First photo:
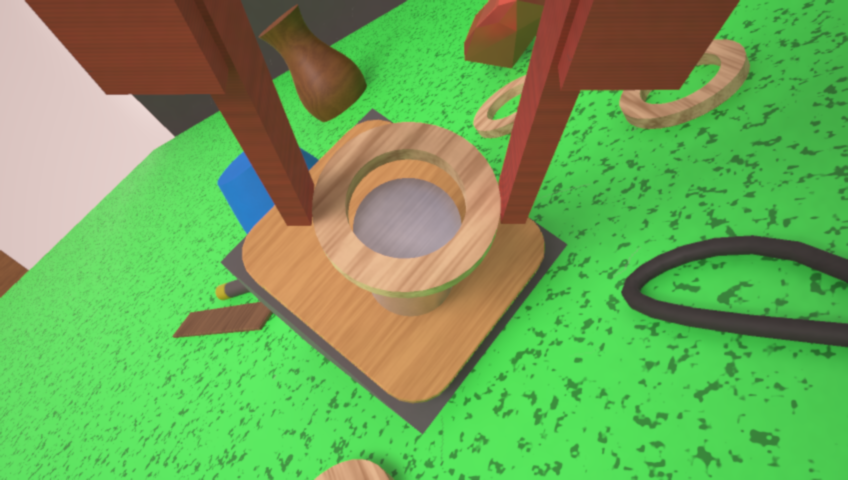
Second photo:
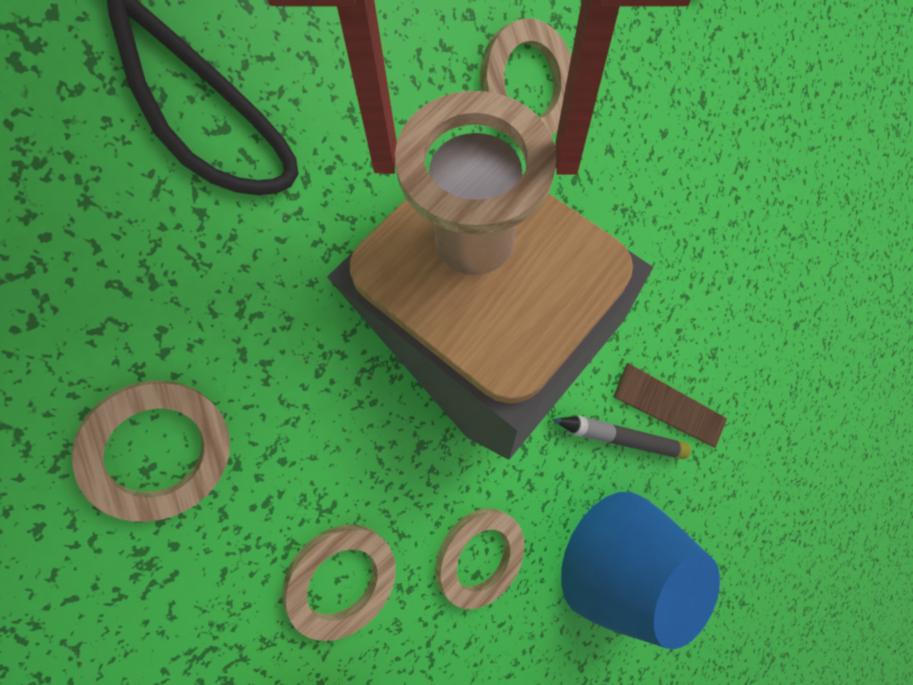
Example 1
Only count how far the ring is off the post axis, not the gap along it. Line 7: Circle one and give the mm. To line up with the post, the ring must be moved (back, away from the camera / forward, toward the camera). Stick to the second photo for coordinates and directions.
Back, away from the camera, 2.0 mm

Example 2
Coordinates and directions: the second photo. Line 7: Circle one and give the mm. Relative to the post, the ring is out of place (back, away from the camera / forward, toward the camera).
Forward, toward the camera, 2.0 mm

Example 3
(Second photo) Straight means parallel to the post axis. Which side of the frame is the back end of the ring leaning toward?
Right

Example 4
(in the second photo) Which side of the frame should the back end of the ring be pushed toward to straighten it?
Left
